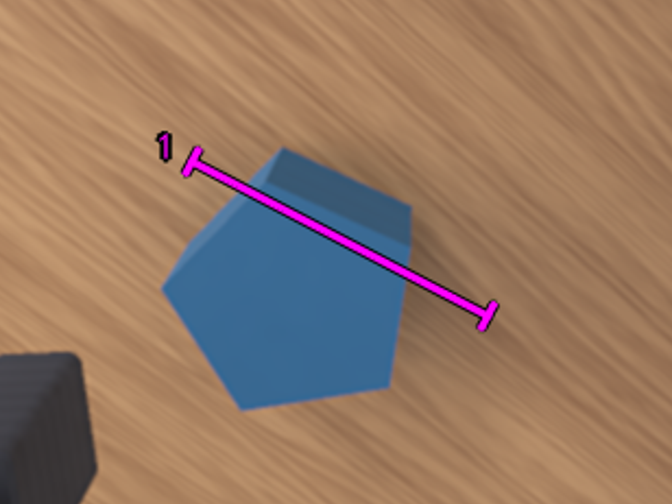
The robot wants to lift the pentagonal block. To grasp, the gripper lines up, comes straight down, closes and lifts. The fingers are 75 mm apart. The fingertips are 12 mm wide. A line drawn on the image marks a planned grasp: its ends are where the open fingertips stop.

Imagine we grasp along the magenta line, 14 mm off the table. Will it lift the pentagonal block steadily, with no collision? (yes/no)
yes
